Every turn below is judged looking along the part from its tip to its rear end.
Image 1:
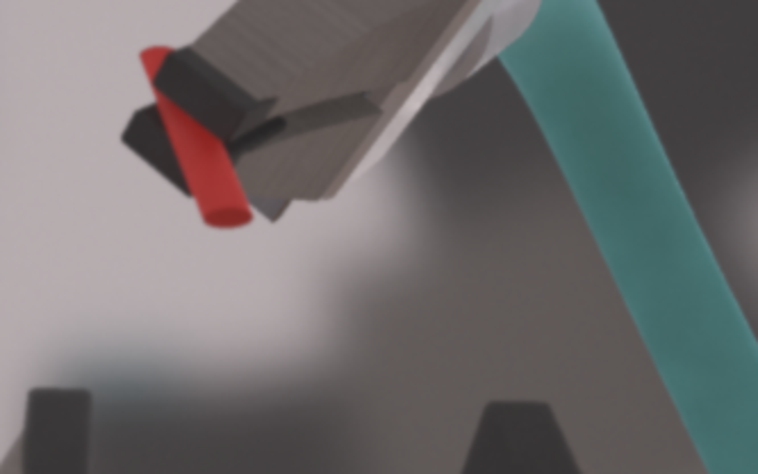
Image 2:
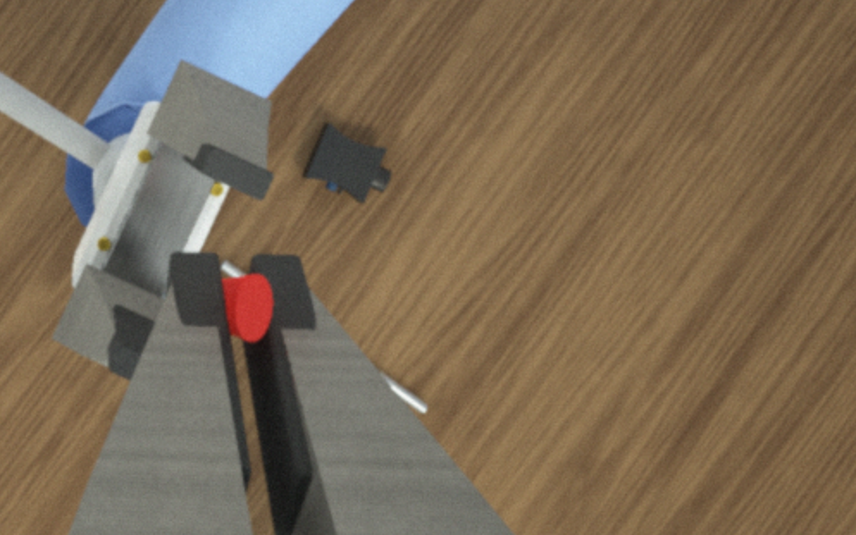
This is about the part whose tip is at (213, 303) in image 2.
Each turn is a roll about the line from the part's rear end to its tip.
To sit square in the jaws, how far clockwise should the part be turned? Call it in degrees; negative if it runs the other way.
10
